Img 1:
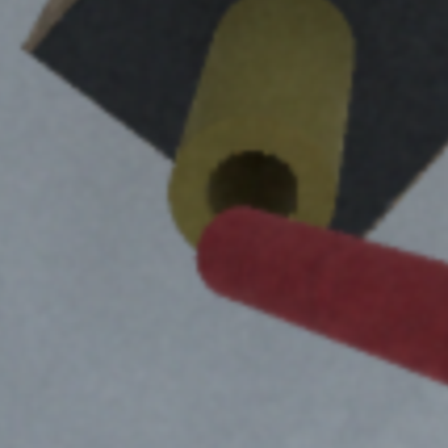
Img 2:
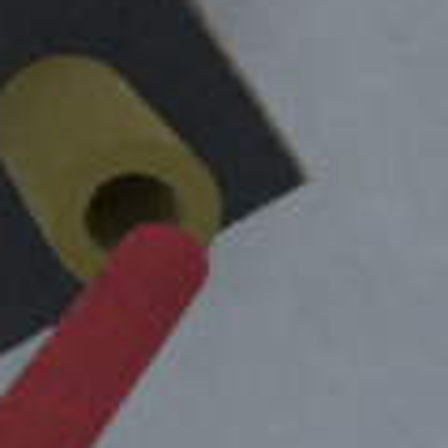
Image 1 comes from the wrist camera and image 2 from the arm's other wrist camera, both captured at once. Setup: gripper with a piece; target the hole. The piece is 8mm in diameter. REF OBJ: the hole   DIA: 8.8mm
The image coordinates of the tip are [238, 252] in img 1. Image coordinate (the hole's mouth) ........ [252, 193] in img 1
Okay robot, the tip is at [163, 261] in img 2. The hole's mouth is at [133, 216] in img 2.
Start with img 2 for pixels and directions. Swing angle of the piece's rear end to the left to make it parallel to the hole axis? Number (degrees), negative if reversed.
-30
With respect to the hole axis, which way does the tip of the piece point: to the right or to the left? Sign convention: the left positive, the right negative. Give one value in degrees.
-30
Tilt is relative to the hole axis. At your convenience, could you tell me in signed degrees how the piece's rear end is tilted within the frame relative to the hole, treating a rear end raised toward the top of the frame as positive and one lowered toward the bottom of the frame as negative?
-12°
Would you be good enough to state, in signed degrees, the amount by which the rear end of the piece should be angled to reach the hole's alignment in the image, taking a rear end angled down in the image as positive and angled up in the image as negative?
-12°
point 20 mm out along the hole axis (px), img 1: [228, 300]
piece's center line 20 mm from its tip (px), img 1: [321, 280]
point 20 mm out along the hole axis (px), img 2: [187, 289]
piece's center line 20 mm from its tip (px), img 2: [84, 370]
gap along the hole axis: 12 mm
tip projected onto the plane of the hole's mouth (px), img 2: [132, 219]
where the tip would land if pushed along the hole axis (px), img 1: [251, 190]
